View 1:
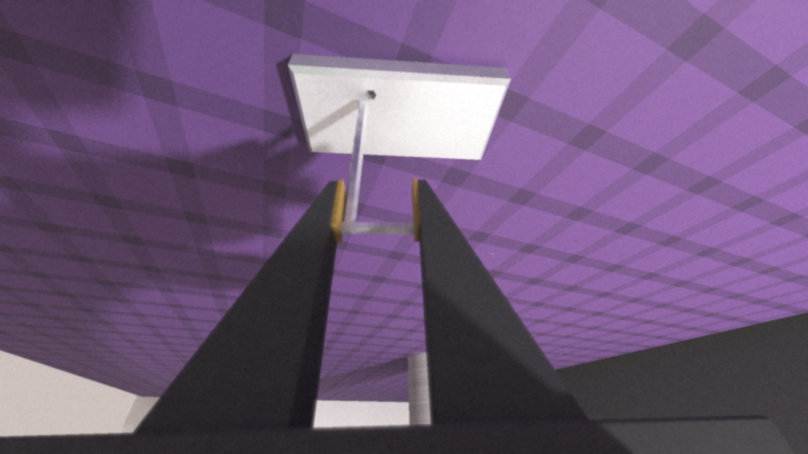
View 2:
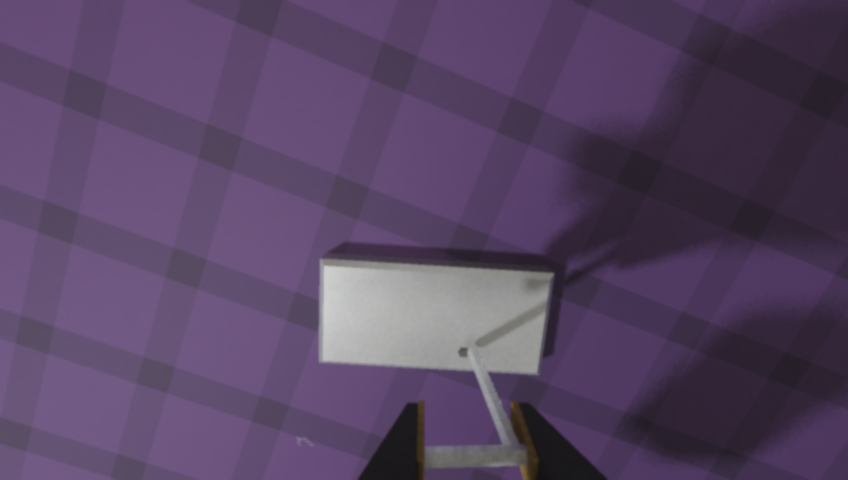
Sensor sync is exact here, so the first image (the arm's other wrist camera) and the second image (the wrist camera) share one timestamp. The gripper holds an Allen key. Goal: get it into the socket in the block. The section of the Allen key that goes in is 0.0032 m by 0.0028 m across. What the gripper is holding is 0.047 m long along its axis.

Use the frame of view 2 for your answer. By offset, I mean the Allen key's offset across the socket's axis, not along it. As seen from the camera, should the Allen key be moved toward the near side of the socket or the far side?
far
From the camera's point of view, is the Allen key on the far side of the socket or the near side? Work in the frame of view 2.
The near side
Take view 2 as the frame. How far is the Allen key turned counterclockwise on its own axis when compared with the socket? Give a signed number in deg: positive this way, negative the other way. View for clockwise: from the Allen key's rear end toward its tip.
4
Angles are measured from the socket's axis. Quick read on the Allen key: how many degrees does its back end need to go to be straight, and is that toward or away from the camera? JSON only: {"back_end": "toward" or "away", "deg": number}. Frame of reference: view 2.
{"back_end": "away", "deg": 6}
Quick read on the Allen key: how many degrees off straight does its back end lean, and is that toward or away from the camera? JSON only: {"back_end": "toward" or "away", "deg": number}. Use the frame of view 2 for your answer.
{"back_end": "toward", "deg": 6}
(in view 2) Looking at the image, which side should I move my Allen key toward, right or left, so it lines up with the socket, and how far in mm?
Left, 3 mm
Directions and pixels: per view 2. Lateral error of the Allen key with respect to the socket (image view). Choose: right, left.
Right
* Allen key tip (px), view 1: (363, 104)
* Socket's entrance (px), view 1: (370, 95)
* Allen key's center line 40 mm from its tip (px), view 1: (350, 209)
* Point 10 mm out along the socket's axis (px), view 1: (368, 113)
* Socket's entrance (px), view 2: (463, 352)
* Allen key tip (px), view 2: (472, 351)
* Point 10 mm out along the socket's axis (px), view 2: (468, 370)
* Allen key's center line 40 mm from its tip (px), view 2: (508, 436)
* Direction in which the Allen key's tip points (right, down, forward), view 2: [-0.04, -0.10, 0.99]
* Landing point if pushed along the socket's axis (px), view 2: (471, 347)
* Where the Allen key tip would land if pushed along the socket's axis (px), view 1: (364, 99)
